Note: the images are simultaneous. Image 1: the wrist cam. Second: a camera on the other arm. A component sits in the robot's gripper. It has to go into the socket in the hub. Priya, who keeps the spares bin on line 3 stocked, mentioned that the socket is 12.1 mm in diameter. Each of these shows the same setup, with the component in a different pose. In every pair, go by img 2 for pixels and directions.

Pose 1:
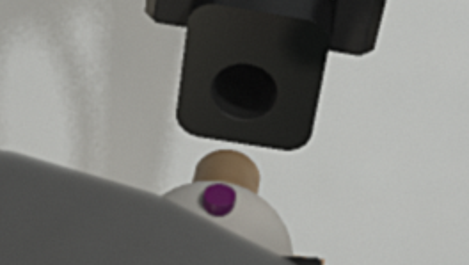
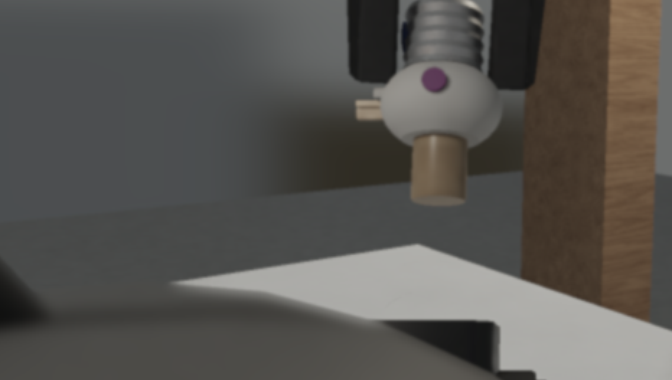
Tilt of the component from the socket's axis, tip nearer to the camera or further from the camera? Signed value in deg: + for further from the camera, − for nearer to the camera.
0
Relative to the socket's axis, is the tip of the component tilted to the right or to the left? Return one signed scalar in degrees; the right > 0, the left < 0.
0
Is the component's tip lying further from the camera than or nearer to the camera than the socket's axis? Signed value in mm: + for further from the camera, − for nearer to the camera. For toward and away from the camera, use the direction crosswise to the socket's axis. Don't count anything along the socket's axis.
0.0
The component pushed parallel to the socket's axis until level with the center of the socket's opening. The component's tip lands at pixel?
(434, 325)
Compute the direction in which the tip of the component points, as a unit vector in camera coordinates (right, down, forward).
[0.00, 0.96, -0.27]
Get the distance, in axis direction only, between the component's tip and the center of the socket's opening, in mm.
23.4 mm

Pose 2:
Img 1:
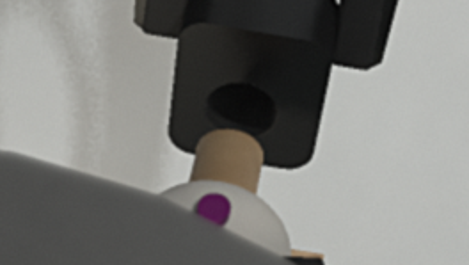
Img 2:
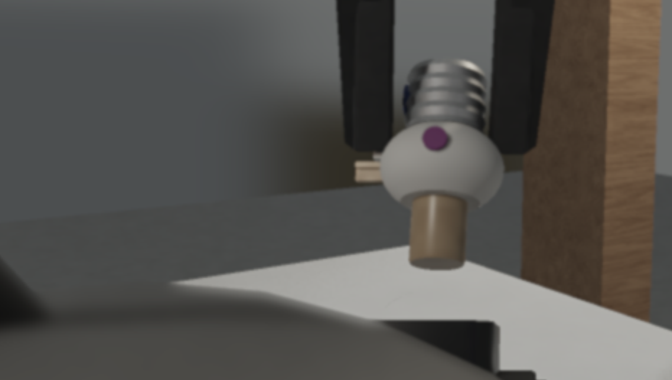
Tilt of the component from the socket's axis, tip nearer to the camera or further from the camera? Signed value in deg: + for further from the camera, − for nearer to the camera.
-7
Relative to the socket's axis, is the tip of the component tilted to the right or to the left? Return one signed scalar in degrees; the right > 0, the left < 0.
-1
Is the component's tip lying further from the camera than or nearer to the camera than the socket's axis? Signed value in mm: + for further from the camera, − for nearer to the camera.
-1.5
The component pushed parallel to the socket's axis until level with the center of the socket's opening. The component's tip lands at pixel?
(434, 324)
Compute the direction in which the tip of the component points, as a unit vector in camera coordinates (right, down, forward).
[-0.01, 0.92, -0.38]
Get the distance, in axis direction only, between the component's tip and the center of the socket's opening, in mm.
11.0 mm

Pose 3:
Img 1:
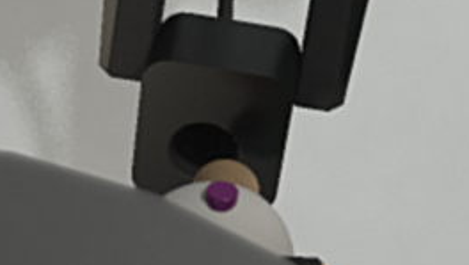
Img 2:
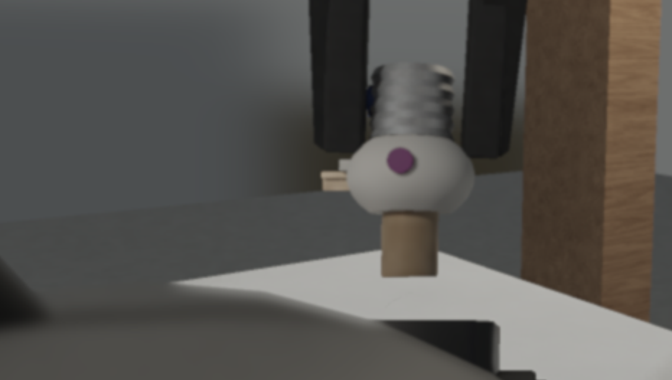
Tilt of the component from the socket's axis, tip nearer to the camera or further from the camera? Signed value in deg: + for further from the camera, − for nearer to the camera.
6
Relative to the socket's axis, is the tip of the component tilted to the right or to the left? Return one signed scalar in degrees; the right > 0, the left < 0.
1
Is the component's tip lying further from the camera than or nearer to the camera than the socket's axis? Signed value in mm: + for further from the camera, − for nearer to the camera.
0.0
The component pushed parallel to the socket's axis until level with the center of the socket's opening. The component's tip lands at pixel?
(407, 325)
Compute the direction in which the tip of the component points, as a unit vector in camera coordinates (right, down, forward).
[0.01, 0.99, -0.16]
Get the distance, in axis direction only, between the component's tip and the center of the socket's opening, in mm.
8.7 mm
